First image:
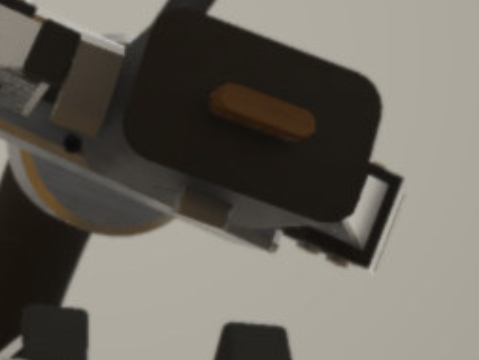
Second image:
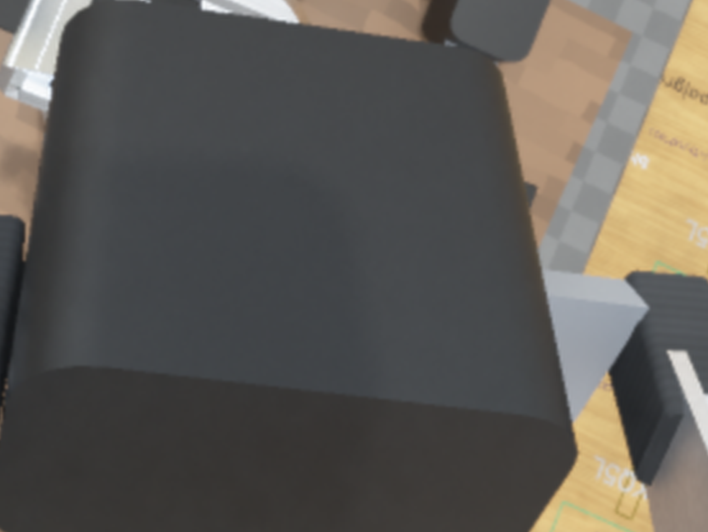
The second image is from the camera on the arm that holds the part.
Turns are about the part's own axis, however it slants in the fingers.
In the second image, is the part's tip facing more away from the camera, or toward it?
Away
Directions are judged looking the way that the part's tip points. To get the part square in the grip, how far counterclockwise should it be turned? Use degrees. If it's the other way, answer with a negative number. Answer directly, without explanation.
5
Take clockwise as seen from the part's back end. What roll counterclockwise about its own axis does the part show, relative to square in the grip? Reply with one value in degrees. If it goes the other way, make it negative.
-5
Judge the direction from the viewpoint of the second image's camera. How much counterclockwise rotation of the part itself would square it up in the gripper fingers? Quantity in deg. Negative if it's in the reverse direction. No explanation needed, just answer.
5
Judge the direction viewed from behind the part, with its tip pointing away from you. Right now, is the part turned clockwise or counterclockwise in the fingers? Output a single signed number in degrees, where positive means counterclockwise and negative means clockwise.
-5
